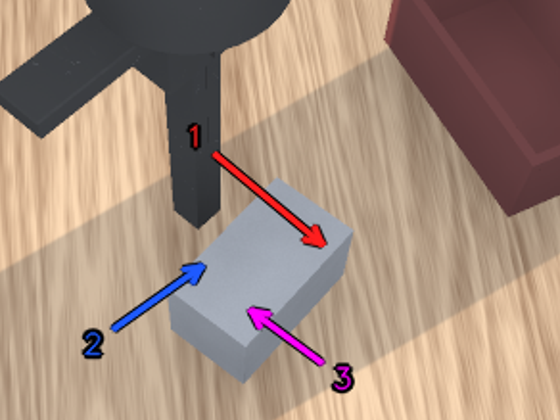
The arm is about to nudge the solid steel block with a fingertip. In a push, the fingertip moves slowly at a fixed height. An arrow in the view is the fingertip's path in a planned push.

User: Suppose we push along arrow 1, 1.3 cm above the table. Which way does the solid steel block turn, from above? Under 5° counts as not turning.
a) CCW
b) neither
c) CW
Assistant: c
